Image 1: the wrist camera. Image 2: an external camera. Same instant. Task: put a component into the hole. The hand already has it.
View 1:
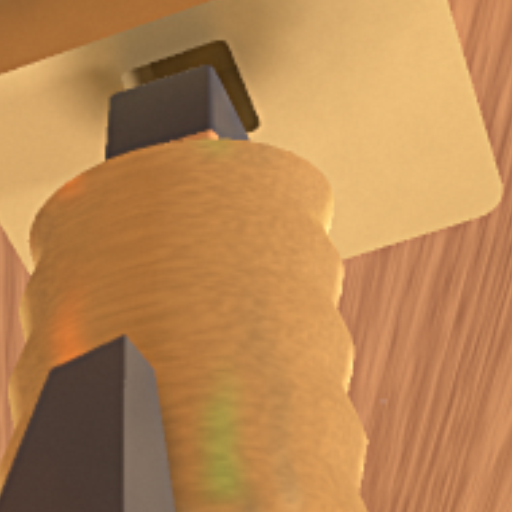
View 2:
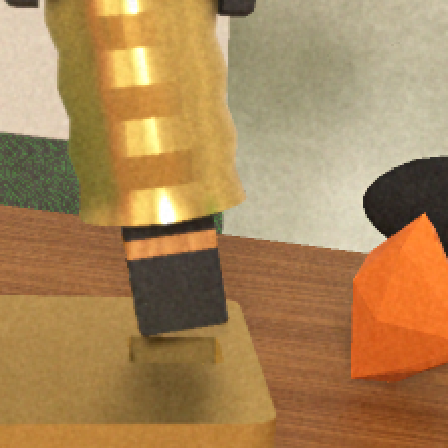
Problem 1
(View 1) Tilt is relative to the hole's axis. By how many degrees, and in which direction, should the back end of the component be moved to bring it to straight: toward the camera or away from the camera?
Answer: 11°, toward the camera
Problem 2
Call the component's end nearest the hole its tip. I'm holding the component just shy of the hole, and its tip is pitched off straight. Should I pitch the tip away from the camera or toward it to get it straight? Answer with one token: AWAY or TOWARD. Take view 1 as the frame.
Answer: AWAY
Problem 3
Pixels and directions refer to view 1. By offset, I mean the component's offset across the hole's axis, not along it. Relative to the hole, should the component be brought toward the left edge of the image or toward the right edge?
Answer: It should be brought toward the right edge.
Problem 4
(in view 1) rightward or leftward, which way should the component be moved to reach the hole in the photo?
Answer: rightward
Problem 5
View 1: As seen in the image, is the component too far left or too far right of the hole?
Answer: Too far left
